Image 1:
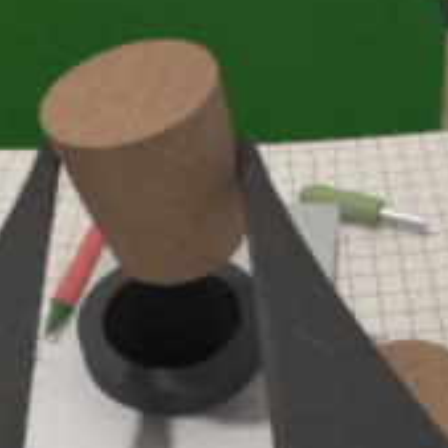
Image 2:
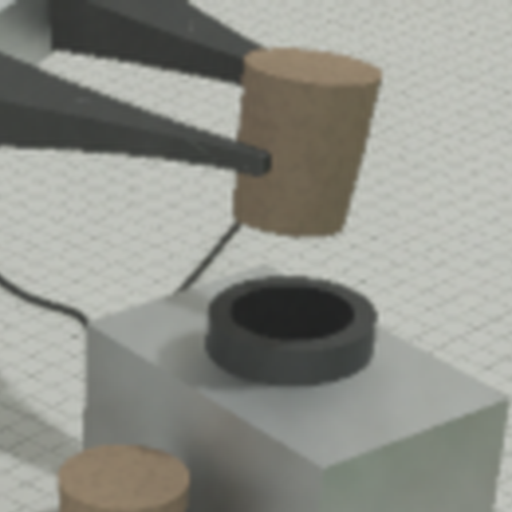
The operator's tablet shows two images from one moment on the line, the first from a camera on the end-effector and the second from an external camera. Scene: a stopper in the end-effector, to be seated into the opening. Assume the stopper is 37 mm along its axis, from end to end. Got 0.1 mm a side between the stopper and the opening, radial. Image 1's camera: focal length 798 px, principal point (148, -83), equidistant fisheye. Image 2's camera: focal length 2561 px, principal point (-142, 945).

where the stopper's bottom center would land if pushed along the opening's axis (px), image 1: (191, 315)
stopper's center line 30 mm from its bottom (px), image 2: (309, 96)
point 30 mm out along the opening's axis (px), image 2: (301, 199)
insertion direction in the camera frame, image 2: [0.03, 0.77, 0.64]
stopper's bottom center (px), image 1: (180, 234)
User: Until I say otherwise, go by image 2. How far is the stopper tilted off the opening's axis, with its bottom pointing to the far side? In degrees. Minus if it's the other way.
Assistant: -7.6
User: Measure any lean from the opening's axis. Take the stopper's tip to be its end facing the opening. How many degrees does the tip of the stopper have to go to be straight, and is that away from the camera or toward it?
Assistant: 7.6°, away from the camera
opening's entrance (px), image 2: (292, 312)
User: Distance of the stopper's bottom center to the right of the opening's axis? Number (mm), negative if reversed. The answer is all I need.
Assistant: -2.9
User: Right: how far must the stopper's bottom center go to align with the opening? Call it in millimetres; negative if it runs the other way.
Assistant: +2.9
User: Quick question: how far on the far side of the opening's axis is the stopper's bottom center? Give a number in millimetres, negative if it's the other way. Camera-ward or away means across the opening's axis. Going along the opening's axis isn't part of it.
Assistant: -3.4
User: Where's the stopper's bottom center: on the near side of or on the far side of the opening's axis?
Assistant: near side
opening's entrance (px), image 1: (171, 315)
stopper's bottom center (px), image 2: (288, 220)
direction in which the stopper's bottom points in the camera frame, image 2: [-0.08, 0.84, 0.54]
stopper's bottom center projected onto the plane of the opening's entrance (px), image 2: (280, 318)
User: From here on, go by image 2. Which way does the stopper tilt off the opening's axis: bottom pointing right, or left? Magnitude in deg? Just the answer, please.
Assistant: left, 5.0°
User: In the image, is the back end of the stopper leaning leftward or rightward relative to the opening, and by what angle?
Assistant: Rightward, 5.0°
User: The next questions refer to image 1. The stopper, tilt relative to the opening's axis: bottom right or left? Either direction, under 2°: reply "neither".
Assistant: right
